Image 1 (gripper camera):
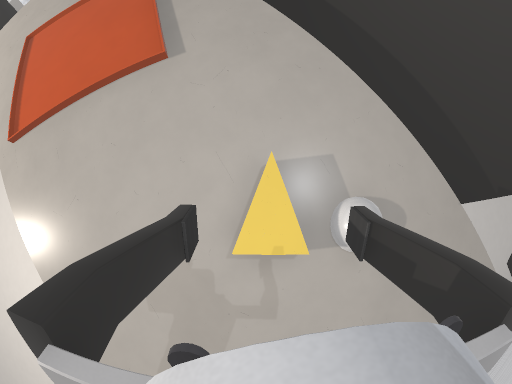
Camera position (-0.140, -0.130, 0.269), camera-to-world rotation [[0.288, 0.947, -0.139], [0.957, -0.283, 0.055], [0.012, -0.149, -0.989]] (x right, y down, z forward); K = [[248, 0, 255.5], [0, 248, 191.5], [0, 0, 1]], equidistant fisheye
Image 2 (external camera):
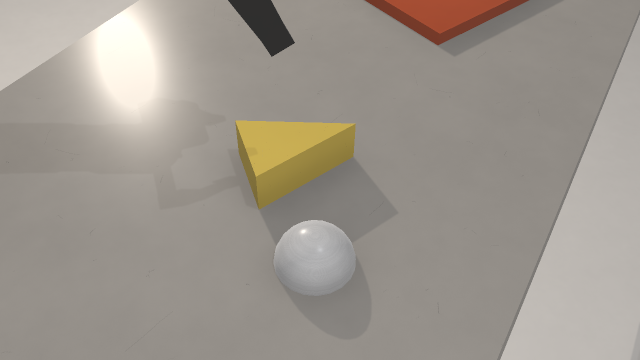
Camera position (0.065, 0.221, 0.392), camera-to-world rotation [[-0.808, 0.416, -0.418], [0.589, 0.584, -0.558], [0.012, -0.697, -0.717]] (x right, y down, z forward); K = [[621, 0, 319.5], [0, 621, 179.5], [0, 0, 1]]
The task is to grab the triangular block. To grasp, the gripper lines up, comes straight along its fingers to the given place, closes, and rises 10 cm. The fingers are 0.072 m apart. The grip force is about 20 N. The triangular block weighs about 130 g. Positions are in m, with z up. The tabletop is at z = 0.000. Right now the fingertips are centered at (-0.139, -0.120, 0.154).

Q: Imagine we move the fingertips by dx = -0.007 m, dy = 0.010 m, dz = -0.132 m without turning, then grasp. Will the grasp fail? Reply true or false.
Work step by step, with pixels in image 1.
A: Open fingertips: (234, 217) and (306, 217)
Their height above the table: 0.022 m
Way in: clear.
The fingers overlap it by 0.024 m from their tips.
Width at the pads: 0.058 m
Once gripped, the pads press on it about 20° from head-on.
Weight: about 130 g
Center of mass: (269, 220)
The pads can hold that.
Answer: false
